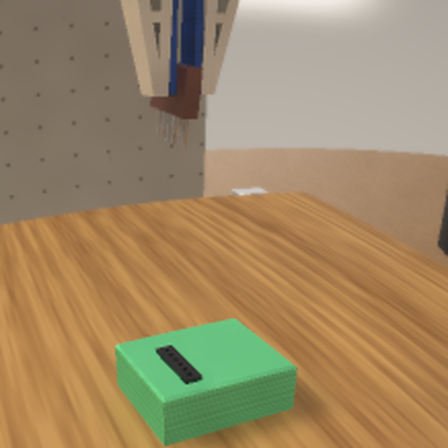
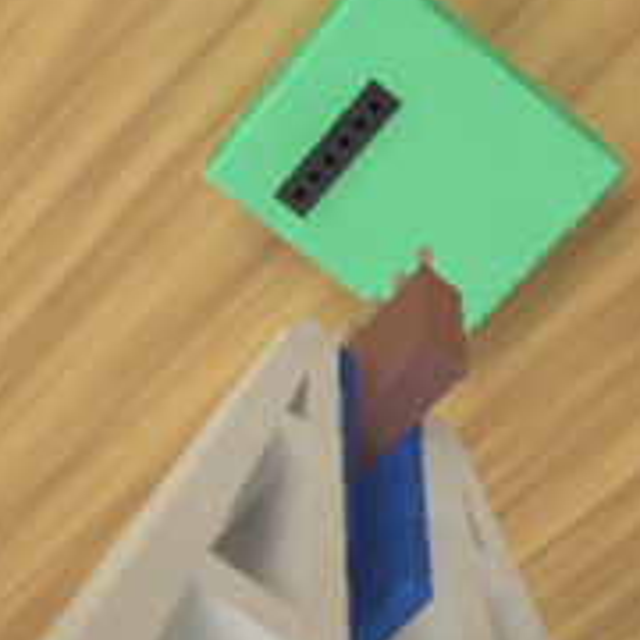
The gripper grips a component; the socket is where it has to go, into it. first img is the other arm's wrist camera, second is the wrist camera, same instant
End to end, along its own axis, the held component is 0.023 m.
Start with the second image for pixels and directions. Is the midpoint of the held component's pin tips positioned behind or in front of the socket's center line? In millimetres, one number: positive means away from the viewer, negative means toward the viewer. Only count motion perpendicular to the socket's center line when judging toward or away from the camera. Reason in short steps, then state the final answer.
The second image: leading end at [365, 311], socket at [336, 151]
The first image: leading end at [170, 141], socket at [178, 361]
Let g be the gap along the axis, d the offset away from the second image's camera, and s the offset to the right in the second image
s ≈ 4.2 mm
In the second image it looks 15.3 mm out along the axis: 0.28 g + 0.96 d - 0.04 s = 15.3
In the first image it looks 64.0 mm out along the axis: 0.87 g - 0.23 d + 0.44 s = 64.0
Solving: g = 70.3 mm, d = -4.4 mm
Answer: -4.4
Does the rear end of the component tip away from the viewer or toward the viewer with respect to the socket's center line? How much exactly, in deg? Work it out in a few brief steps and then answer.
If it were straight, the component would be seen about 23° from end-on
It's seen about 28° from end-on
Its rear end leans 28 - 23 = 5° away from the viewer, so its leading end points toward the viewer
Answer: away, 5°
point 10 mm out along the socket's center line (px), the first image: [178, 334]
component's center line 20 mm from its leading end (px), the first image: [176, 75]
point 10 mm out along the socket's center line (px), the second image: [335, 171]
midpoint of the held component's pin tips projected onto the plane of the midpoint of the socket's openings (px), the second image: [366, 122]
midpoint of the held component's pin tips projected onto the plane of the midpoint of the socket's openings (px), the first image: [171, 353]
